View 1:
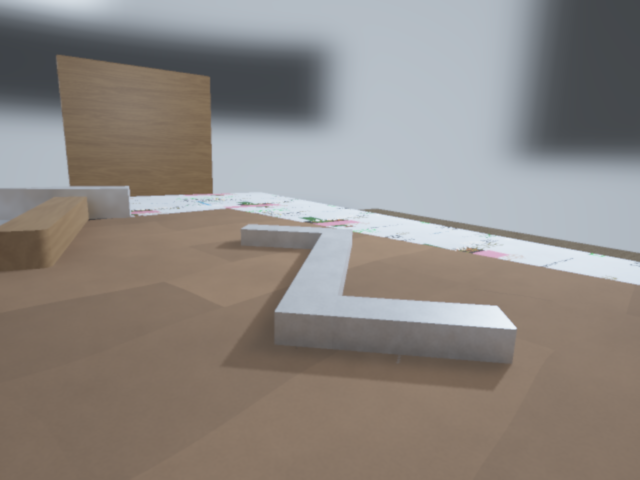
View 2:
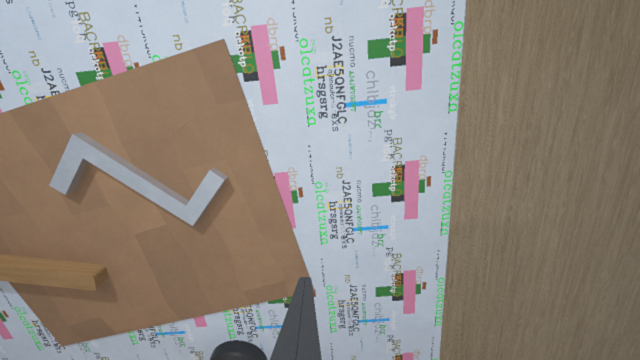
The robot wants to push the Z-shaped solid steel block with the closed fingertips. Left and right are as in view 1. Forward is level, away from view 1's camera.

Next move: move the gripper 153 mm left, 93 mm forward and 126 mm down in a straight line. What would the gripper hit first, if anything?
Nothing
